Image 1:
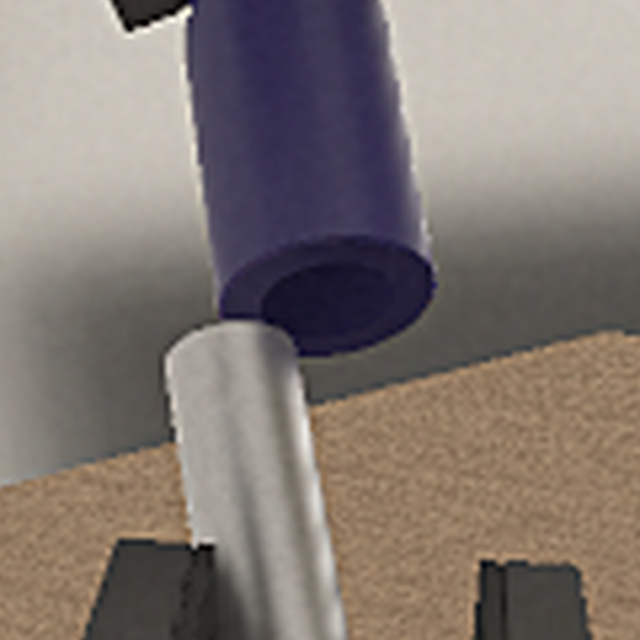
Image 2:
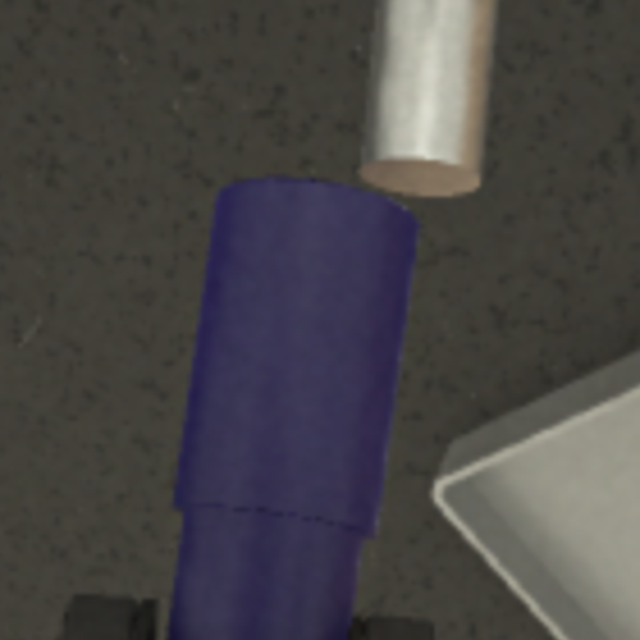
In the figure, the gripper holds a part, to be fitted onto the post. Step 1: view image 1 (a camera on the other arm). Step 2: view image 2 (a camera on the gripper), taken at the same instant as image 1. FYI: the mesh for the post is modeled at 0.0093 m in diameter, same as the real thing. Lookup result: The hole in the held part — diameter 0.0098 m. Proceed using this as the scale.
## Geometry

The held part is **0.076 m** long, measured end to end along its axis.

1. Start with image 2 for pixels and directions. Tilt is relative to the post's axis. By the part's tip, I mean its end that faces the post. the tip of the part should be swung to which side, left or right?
left
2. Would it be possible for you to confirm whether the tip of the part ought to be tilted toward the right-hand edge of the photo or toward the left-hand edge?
It ought to be tilted toward the left-hand edge.
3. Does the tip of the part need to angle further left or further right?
Further left
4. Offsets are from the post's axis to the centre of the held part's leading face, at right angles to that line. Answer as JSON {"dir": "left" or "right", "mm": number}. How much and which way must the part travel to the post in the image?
{"dir": "right", "mm": 8}
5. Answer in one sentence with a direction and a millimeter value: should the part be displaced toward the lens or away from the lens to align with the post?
It should be displaced 1 mm toward the lens.
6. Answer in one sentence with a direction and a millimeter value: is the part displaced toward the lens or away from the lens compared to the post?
It is displaced 1 mm away from the lens.
